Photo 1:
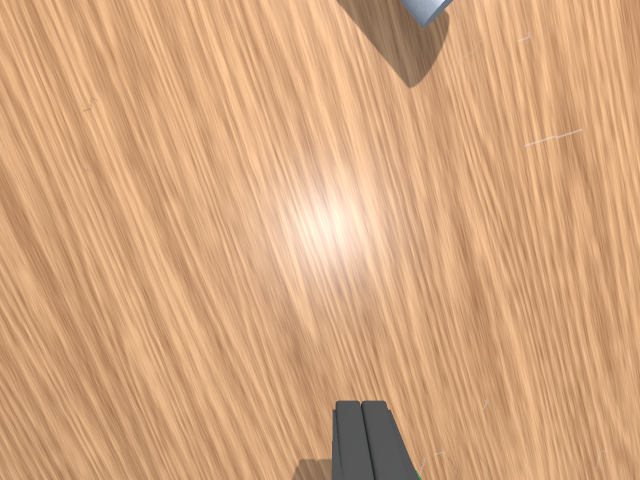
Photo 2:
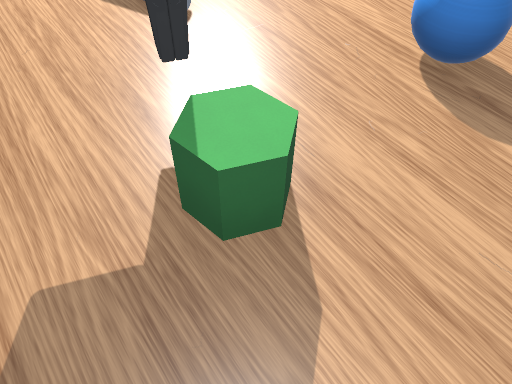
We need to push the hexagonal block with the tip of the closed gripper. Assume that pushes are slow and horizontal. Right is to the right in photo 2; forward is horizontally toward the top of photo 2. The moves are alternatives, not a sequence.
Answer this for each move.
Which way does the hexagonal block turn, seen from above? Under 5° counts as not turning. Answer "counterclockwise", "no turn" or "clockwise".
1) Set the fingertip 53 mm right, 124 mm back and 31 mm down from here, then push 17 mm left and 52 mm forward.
no turn
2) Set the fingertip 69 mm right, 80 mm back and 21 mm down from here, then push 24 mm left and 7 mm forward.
clockwise
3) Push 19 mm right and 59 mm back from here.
counterclockwise
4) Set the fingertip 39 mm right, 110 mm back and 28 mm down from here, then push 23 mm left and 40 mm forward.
clockwise
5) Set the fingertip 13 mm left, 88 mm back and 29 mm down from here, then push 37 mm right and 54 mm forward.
clockwise
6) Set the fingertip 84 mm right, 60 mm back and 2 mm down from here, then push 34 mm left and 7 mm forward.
counterclockwise
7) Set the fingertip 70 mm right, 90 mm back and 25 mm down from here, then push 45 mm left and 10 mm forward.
clockwise
